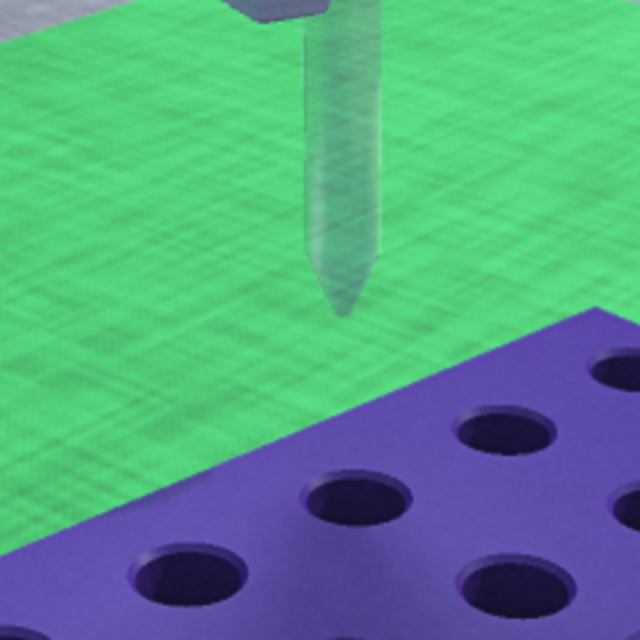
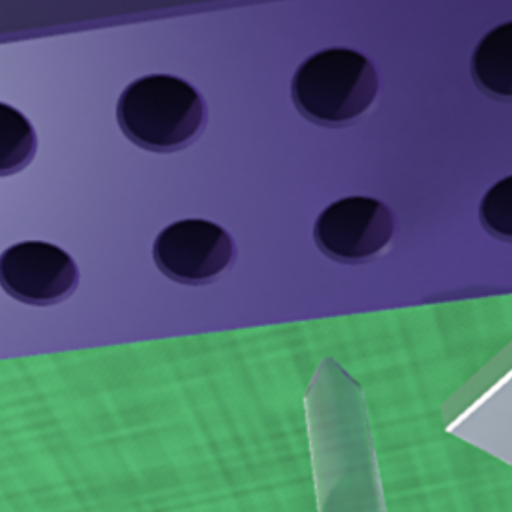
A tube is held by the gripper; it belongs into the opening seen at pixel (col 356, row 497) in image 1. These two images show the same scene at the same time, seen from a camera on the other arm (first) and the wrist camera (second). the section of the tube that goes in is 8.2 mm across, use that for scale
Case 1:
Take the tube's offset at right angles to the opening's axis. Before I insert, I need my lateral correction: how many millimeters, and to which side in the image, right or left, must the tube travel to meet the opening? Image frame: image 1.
2.1 mm, right
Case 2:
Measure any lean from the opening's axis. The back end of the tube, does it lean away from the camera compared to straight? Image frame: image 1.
No
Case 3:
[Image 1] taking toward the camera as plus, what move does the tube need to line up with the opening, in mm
+11.6 mm
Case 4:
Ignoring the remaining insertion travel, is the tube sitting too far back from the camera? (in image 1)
Yes.
